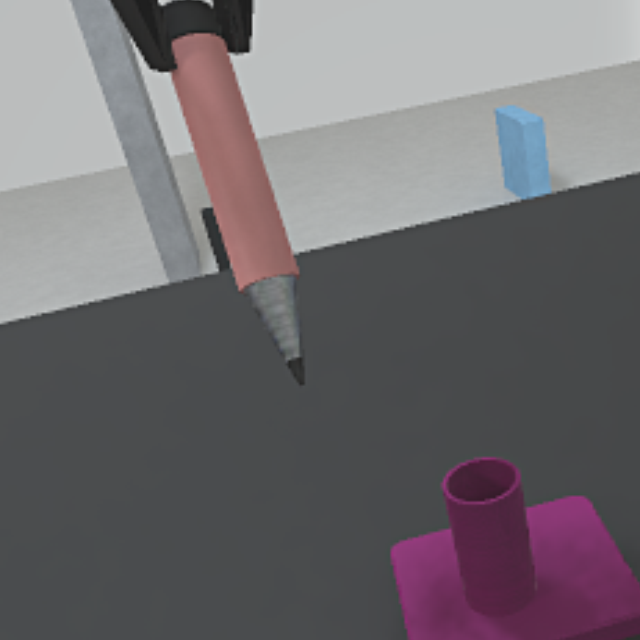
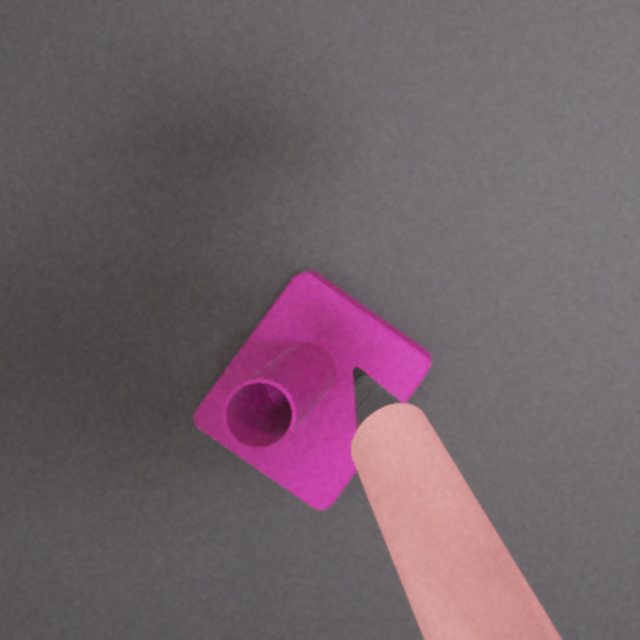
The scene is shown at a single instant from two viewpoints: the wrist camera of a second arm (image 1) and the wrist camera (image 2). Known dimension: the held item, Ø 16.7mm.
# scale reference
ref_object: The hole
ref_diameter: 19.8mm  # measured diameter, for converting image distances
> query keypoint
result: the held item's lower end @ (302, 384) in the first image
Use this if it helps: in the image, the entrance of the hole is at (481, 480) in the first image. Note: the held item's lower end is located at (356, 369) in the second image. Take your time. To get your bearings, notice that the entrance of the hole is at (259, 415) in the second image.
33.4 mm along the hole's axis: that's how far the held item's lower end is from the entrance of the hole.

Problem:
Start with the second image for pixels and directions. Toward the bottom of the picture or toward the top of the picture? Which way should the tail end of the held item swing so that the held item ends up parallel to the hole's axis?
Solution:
up
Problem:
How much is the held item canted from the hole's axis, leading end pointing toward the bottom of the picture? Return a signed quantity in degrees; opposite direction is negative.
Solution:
-14.6
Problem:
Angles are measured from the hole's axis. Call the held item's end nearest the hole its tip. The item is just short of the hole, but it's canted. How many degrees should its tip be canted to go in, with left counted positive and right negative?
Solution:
-28.1°
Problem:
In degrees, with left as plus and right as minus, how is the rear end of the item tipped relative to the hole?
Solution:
-28.1°
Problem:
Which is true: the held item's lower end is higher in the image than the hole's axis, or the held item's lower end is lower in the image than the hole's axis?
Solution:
higher
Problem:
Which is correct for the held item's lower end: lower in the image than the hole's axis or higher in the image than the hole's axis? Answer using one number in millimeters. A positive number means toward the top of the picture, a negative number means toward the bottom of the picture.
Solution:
+23.6
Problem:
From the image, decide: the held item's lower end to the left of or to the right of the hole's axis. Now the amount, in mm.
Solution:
right, 38.0 mm
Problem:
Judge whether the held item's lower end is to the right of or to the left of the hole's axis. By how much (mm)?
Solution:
right, 38.0 mm
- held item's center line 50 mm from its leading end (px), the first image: (246, 211)
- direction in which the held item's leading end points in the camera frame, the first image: [0.31, 0.95, -0.03]
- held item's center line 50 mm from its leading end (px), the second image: (425, 507)
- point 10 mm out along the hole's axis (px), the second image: (244, 428)
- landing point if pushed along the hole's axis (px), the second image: (385, 336)
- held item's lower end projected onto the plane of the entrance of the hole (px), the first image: (330, 484)
